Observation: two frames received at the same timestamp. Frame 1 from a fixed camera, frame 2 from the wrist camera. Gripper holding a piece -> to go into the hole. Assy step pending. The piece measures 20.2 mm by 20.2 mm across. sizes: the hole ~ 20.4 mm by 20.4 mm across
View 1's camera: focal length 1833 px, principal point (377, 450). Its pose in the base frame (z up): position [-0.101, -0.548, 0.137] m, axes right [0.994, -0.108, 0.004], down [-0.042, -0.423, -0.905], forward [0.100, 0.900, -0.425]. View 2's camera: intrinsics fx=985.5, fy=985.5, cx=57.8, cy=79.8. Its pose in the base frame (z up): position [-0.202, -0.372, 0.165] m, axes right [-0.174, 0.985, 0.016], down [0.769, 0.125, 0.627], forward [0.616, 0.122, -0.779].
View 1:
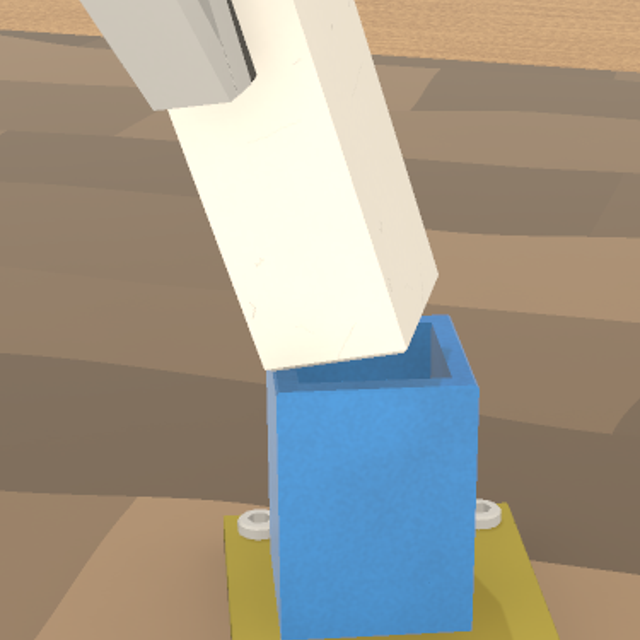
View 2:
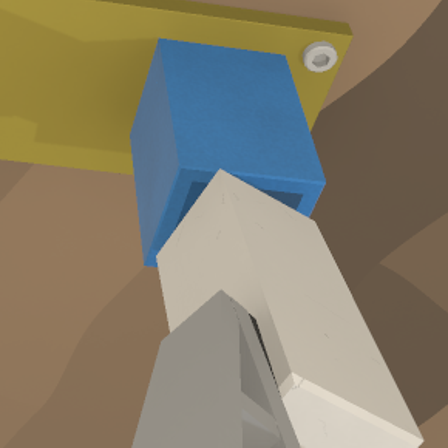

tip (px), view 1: (354, 326)
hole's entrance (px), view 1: (367, 351)
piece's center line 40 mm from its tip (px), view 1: (261, 52)
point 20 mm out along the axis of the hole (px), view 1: (368, 211)
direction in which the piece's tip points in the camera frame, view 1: [0.28, 0.82, 0.49]
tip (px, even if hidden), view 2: (234, 236)
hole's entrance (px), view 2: (232, 227)
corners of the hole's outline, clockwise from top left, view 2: (192, 181), (303, 194), (268, 269), (164, 258)
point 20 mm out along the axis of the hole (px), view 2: (250, 316)
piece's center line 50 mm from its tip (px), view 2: (299, 431)
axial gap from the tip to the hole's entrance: 4.1 mm
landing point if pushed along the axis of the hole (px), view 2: (230, 219)
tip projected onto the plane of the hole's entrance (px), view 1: (354, 354)

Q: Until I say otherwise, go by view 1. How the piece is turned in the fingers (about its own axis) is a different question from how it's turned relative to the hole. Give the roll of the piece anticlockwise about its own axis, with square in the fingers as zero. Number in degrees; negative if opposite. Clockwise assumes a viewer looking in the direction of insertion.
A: 12

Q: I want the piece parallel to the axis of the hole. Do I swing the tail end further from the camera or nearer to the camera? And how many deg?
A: further, 6°

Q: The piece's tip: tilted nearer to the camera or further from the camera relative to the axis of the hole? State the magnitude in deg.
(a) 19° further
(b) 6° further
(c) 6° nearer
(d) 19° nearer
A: b

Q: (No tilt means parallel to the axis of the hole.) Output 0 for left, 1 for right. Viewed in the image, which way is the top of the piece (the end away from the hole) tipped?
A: 0

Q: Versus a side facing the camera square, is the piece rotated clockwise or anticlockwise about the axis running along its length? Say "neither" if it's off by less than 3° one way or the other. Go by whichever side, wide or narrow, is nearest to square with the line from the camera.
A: clockwise

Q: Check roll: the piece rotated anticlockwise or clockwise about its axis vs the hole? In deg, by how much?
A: clockwise, 21°
